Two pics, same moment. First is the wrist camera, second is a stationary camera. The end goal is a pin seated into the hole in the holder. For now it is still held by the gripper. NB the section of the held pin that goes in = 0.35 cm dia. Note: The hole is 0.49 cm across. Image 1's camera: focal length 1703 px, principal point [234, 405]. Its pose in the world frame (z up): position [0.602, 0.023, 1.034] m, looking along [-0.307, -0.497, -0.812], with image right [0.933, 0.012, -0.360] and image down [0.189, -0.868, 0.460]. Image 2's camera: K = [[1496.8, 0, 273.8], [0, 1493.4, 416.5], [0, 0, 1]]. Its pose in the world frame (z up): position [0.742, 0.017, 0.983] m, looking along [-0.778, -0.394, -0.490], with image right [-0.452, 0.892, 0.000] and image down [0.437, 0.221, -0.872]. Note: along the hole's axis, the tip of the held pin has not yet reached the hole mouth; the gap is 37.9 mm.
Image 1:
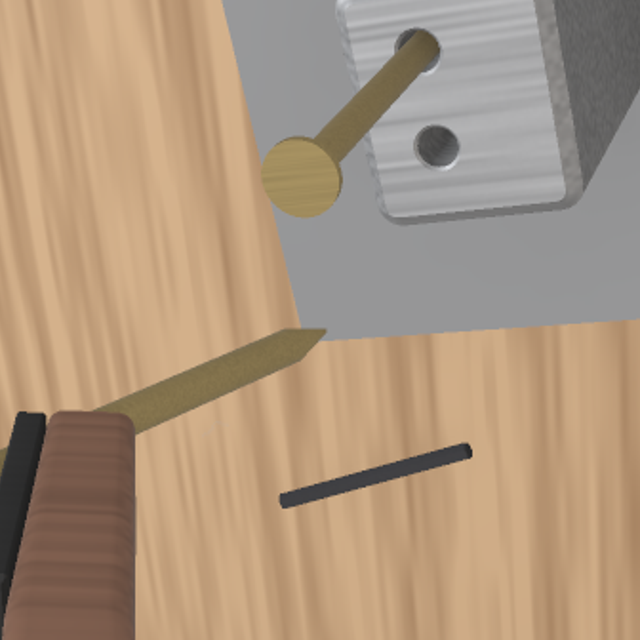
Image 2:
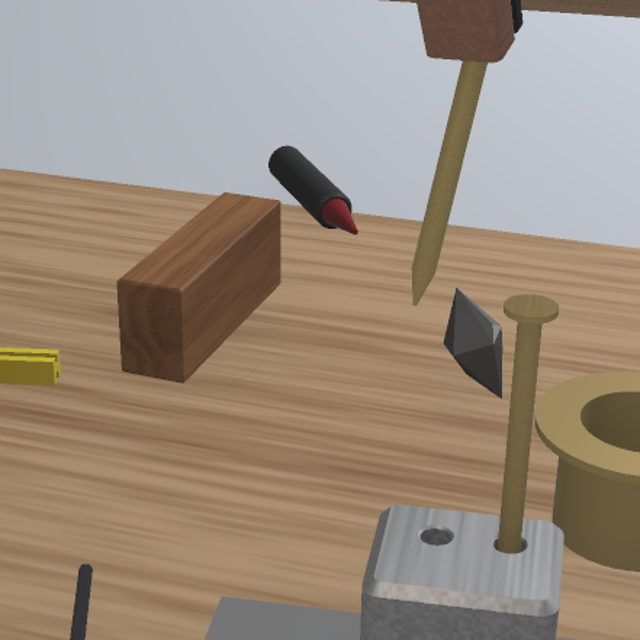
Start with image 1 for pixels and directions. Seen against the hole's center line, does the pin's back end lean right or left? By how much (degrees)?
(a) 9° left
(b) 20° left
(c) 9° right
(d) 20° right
b

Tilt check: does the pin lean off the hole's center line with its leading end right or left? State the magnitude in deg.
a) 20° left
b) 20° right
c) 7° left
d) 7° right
b

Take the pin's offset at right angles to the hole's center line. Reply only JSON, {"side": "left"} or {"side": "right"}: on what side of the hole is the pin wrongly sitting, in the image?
{"side": "left"}

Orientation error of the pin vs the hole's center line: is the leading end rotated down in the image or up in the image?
down

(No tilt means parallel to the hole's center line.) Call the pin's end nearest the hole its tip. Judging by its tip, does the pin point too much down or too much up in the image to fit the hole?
down

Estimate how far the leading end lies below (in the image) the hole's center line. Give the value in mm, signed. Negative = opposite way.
5.7

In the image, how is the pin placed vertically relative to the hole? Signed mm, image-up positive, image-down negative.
-5.7 mm

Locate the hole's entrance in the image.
[437, 148]

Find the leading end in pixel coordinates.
[325, 330]

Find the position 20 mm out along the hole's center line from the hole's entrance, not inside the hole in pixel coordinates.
[387, 212]

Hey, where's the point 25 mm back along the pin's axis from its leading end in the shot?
[148, 407]

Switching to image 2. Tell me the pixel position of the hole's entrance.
[435, 535]

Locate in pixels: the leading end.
[414, 305]

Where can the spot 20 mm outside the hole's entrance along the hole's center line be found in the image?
[442, 423]

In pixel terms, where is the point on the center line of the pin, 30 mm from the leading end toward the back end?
[465, 99]

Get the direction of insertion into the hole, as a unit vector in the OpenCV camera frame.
[0.00, 0.87, 0.49]

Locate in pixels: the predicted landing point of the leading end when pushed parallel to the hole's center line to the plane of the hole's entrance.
[403, 523]

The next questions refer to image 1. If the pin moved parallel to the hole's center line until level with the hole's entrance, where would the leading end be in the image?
[427, 193]
